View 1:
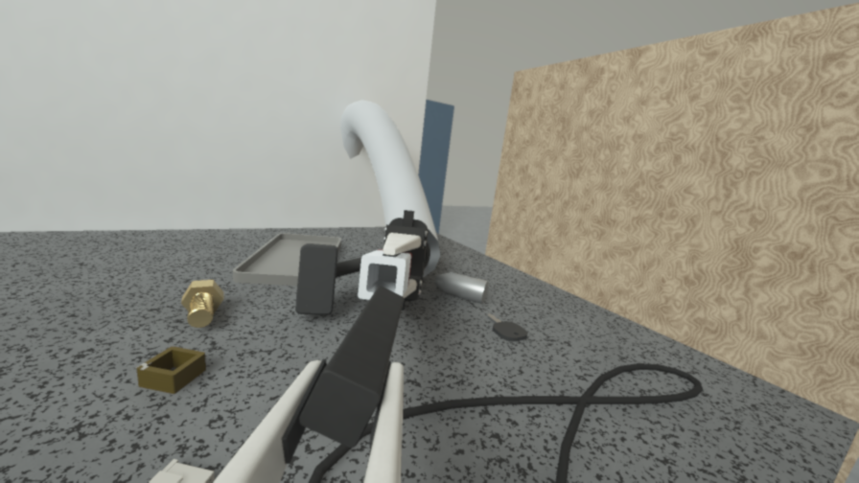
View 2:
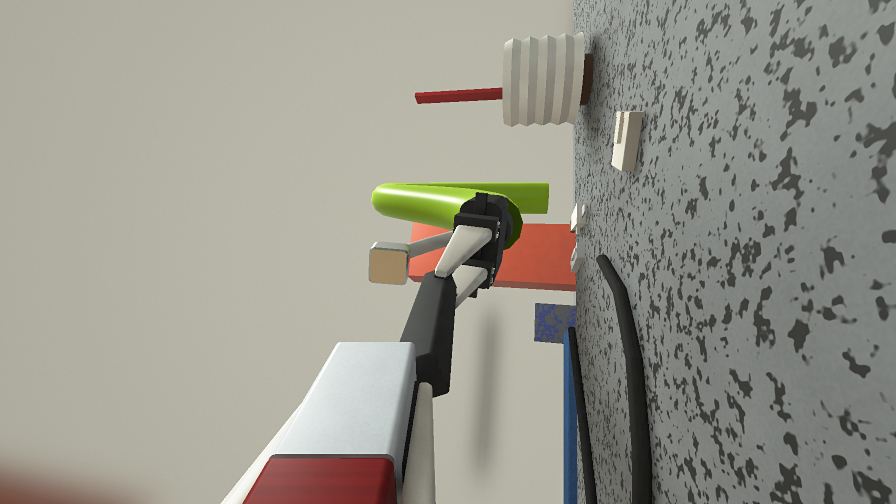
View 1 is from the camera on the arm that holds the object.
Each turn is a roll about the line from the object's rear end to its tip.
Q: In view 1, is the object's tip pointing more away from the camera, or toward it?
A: Away
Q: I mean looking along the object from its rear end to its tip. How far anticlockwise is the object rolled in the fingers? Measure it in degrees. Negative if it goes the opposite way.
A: -26
